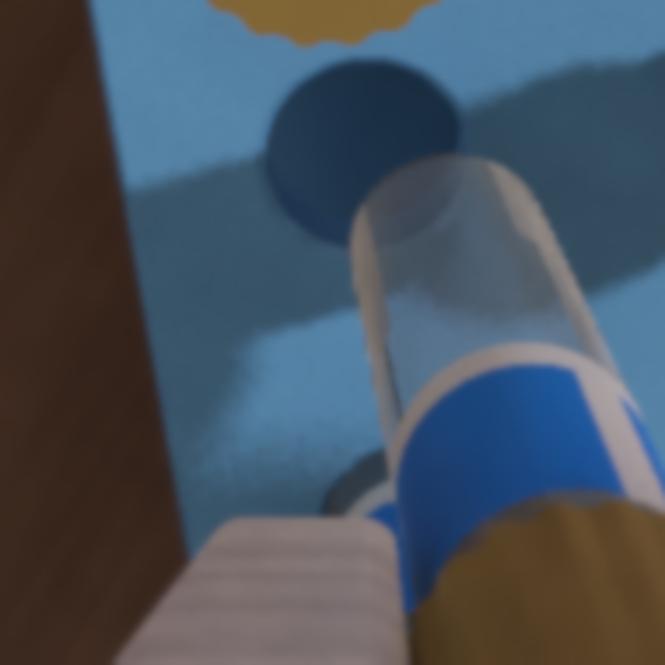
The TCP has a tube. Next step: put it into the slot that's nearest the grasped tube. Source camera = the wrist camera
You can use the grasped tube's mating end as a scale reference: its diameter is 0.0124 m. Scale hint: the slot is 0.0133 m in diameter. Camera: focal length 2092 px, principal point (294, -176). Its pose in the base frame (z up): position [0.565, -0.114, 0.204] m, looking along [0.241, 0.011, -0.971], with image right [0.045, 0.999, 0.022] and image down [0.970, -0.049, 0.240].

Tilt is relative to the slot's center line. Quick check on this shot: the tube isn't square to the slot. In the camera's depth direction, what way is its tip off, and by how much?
Away from the camera, 4°

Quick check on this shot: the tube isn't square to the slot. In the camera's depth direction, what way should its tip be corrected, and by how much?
Toward the camera, 4°

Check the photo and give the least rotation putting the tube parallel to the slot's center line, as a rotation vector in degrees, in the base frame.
[2, 4, 0]

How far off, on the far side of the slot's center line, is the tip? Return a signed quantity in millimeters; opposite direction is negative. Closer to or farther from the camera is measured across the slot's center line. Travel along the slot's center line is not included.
2.7

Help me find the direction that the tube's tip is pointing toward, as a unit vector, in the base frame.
[0.07, -0.03, -1.00]

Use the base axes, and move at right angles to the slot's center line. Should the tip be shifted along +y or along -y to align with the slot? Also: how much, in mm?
4.5 mm -y
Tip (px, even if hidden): (448, 245)
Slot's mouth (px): (366, 159)
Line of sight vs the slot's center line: 23 deg
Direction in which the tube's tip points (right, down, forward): [-0.05, -0.17, 0.99]
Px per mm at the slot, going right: 15.3
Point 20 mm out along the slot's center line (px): (386, 300)
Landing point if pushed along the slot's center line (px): (435, 185)
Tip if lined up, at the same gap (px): (374, 217)
